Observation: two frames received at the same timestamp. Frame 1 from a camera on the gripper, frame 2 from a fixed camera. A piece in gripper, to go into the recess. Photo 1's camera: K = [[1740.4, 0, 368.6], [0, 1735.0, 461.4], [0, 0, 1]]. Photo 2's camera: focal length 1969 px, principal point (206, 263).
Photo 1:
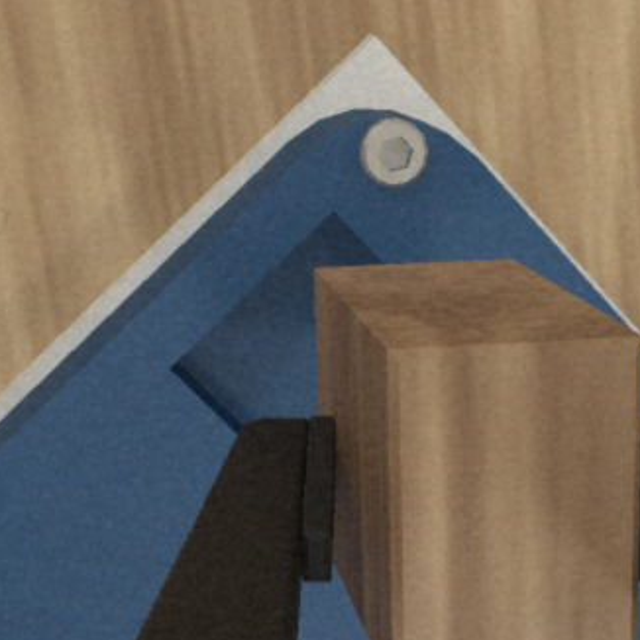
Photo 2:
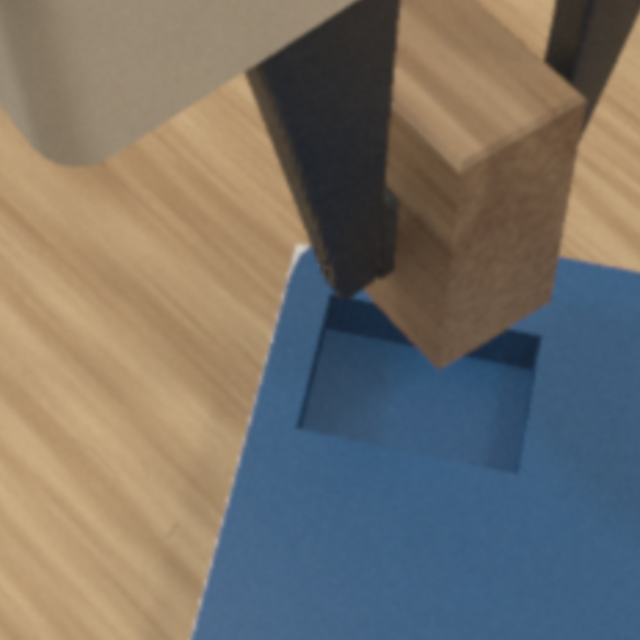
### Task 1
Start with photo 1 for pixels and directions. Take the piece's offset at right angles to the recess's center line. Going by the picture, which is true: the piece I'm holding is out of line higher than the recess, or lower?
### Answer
higher

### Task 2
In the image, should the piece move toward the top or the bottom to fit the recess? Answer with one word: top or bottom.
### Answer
bottom

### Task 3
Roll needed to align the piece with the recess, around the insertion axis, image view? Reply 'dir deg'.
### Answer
ccw 42

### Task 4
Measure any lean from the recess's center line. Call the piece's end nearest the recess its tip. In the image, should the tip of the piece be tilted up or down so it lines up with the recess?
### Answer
up

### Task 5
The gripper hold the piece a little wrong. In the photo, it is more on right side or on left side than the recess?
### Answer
Right side

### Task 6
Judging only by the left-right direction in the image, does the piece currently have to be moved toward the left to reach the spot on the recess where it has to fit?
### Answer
Yes
